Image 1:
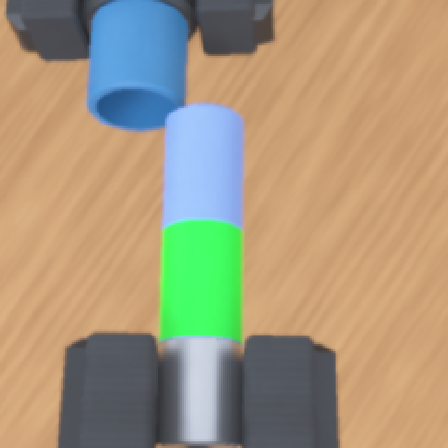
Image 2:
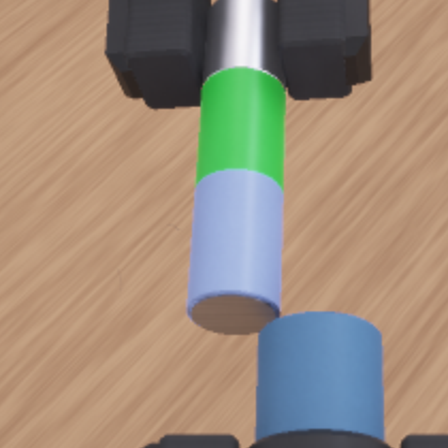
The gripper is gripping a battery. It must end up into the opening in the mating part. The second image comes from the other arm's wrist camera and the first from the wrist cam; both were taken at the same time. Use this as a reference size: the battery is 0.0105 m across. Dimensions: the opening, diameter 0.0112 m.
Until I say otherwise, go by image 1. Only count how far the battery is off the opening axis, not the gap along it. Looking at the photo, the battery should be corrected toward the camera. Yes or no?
No

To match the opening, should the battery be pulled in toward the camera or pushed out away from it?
Pushed out

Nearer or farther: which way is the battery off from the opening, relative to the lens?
Nearer

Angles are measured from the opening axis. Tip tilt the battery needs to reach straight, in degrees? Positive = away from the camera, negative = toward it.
+3°

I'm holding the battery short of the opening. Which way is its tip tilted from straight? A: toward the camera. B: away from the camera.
A

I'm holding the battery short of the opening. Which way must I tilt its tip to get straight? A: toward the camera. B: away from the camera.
B

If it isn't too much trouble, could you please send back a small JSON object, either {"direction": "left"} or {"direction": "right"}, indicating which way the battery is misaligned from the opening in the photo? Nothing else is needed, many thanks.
{"direction": "right"}

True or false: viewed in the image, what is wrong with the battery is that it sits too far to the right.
True
